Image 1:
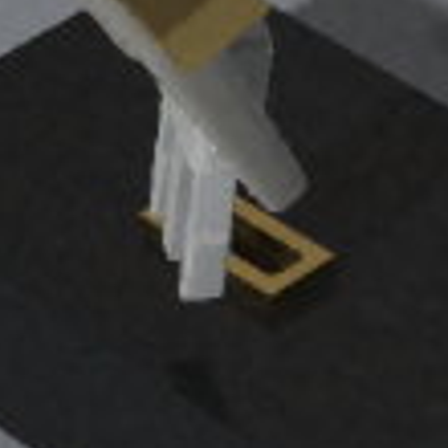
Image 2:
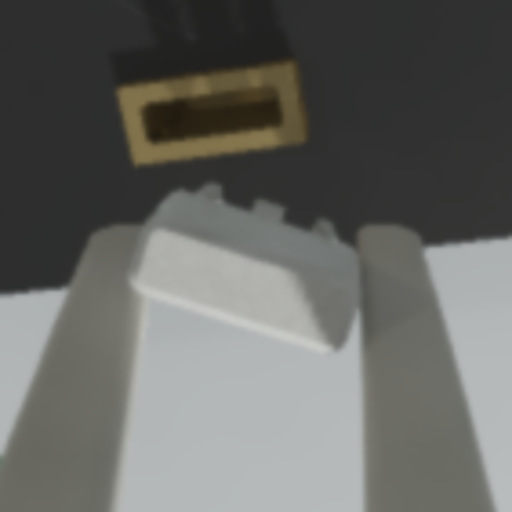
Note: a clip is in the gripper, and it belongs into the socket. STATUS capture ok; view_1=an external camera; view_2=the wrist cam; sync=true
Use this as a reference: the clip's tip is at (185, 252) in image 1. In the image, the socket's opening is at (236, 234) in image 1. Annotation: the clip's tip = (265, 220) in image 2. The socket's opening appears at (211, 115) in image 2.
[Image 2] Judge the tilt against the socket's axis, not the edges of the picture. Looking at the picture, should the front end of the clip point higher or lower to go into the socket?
higher
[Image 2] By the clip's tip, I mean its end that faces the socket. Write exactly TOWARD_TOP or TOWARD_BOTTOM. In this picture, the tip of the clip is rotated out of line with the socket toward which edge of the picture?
TOWARD_BOTTOM
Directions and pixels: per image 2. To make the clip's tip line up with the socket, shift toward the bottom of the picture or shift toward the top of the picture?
up
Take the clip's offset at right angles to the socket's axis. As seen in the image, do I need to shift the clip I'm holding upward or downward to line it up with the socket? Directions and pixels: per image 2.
upward
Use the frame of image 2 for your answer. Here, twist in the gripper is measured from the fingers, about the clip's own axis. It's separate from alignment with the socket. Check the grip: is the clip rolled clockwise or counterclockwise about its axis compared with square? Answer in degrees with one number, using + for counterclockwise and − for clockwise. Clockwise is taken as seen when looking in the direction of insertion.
-18
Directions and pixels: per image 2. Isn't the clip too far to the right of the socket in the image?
Yes
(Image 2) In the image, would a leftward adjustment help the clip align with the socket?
Yes
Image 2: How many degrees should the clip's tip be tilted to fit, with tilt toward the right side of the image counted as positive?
9°
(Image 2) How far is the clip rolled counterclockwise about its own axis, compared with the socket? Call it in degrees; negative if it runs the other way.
-28
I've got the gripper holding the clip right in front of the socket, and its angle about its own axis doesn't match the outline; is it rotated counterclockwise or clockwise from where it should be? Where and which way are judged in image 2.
It's rotated 28° clockwise from where it should be.
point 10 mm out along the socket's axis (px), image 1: (226, 164)
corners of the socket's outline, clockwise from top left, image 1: (166, 213), (201, 191), (306, 256), (271, 278)
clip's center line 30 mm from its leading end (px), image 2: (250, 270)
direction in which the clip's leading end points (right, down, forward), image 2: [0.00, -0.21, 0.98]
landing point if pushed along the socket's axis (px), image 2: (278, 201)
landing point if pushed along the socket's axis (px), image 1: (194, 306)
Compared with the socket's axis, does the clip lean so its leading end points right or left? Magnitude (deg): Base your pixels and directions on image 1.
left, 12 degrees
